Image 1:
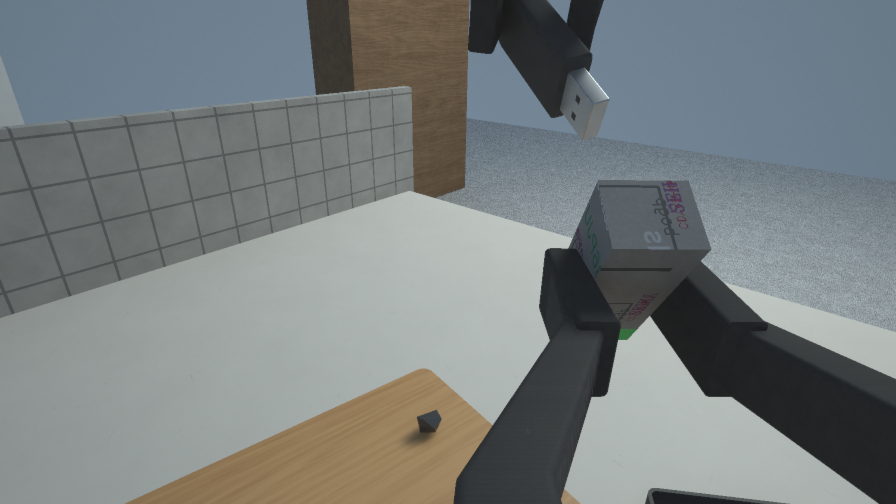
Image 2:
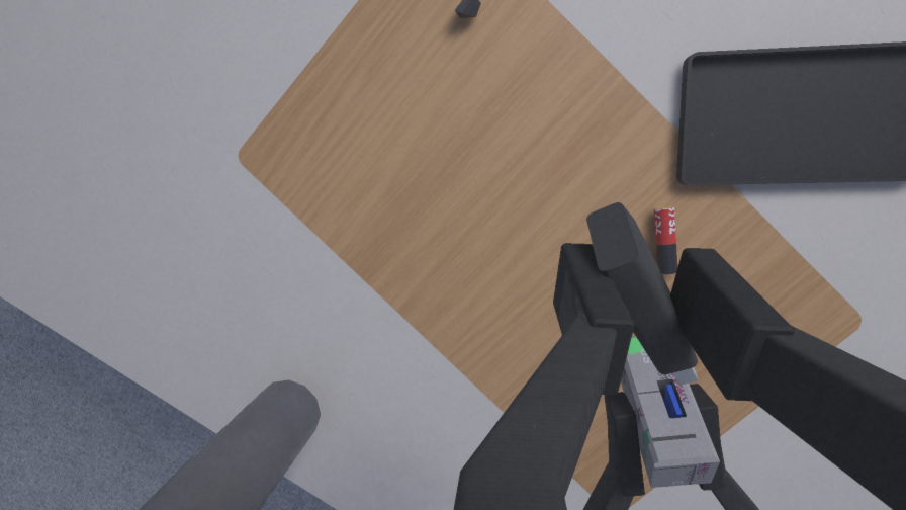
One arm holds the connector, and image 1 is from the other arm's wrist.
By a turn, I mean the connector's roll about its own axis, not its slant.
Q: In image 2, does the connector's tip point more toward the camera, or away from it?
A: Away
